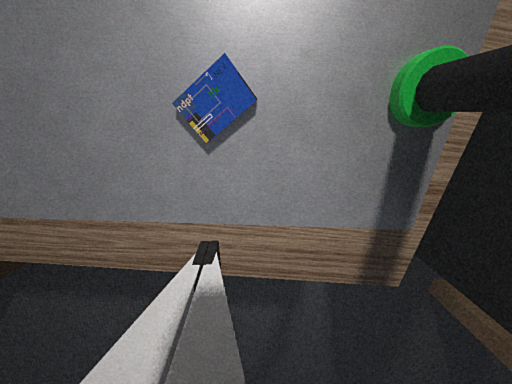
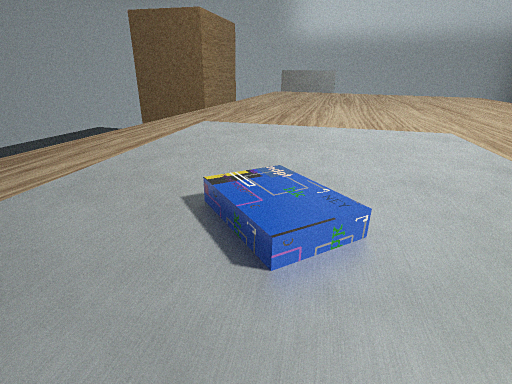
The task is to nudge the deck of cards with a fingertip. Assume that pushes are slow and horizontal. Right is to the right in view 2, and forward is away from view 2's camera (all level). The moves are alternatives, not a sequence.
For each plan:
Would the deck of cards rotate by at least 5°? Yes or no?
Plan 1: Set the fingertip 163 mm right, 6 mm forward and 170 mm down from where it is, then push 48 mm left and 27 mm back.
Yes
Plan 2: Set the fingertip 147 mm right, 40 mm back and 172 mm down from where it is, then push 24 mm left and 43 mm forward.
Yes
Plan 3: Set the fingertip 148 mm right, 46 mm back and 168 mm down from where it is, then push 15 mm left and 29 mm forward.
Yes
